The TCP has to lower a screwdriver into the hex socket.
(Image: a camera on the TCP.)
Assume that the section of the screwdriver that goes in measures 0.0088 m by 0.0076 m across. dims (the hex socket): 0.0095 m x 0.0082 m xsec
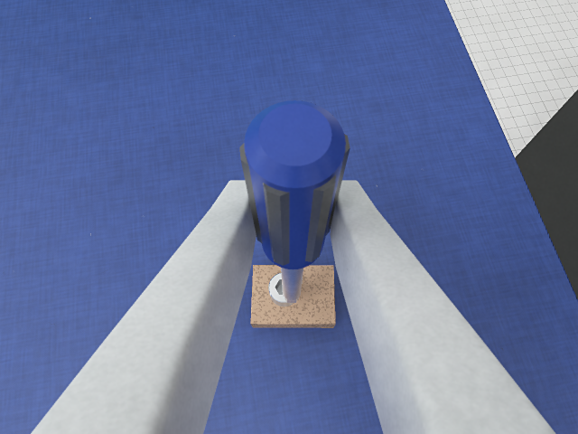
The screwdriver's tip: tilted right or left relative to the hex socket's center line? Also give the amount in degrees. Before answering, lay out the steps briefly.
Tip at (291, 295)
50 mm back along its center line: (292, 268)
If it were straight, that would be at (291, 267)
The difference has a component of 1.1 px right
At about 2.57 px/mm, that's 1.1 / 2.57 = 0.4 mm
Its tail end leans asin(0.4 / 50) = 0° that way
Answer: 0 degrees

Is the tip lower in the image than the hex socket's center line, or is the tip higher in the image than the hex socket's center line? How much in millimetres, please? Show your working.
Tip at (291, 295), hex socket at (283, 287)
Gap along the axis ≈ 12.1 mm
Pushed straight in, it lands at (291, 300)
Its miss has a component of 13.4 px down in the image
Scale that way ≈ 1.9 px/mm
Offset = 13.4 / 1.9 = 7.1 mm
Answer: lower, 7.1 mm
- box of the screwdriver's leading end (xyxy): [284, 288, 298, 302]
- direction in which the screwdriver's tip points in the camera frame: [-0.01, 0.39, 0.92]
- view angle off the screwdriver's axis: 12 degrees
